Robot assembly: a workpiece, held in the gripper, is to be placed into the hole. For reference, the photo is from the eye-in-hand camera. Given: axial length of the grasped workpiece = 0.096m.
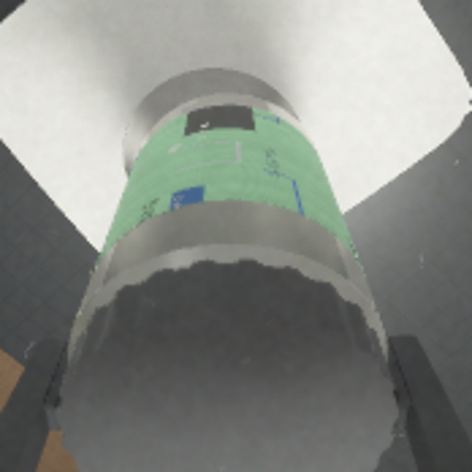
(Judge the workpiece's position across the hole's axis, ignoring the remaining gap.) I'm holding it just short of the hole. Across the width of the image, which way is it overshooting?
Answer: To the right.

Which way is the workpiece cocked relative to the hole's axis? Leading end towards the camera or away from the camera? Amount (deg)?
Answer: towards, 1 degree

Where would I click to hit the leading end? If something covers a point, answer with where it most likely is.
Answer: [227, 181]

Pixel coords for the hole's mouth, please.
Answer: [214, 158]

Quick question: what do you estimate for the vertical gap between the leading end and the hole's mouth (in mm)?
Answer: 24 mm

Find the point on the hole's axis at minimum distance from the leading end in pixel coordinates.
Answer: [212, 188]

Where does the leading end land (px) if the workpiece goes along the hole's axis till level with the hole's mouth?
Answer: [227, 151]
